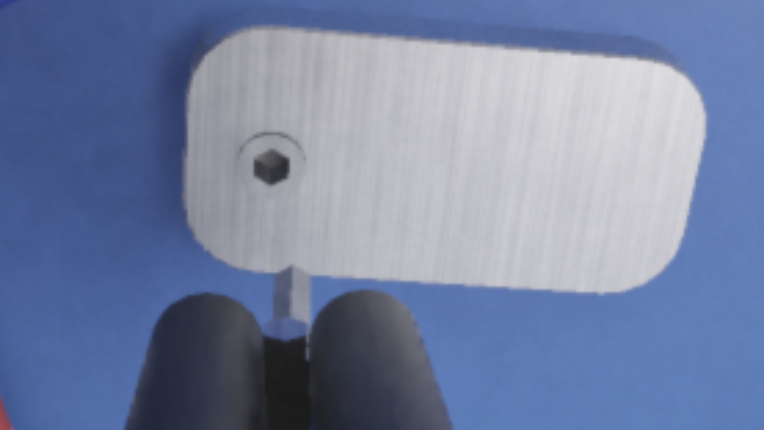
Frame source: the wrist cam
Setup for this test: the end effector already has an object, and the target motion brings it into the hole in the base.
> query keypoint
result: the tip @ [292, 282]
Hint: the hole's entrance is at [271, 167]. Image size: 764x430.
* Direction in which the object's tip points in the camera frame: [-0.06, -0.52, 0.85]
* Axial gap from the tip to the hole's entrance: 20.2 mm
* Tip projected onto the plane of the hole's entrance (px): [291, 213]
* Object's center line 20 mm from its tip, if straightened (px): [294, 364]
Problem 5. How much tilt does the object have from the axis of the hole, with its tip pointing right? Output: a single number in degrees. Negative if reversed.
1
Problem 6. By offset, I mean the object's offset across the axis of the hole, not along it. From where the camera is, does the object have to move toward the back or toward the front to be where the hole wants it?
front
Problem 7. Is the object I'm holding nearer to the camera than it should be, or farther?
It's farther than it should be.
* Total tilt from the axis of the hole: 1°
